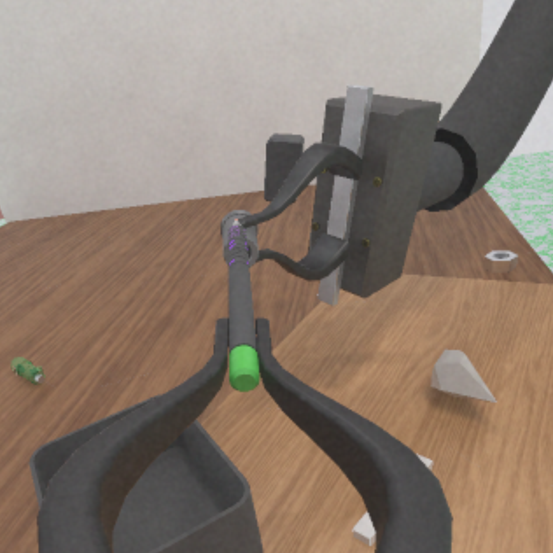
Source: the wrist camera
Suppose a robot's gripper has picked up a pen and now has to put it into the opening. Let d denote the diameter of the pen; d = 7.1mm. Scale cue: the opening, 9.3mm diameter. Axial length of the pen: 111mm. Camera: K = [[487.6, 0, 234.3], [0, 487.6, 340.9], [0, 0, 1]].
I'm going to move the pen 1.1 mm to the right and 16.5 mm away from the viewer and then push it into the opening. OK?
Yes. It's already straight, so go ahead.
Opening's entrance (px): (240, 253)
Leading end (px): (236, 219)
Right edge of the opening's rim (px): (251, 253)
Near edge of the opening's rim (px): (240, 243)
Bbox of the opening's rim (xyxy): [230, 244, 251, 263]
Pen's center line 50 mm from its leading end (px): (238, 270)
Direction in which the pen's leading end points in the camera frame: [-0.01, -0.55, 0.84]
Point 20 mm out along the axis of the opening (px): (242, 273)
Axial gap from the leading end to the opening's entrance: 2.0 mm
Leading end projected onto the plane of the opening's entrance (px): (236, 217)
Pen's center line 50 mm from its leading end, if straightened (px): (238, 270)
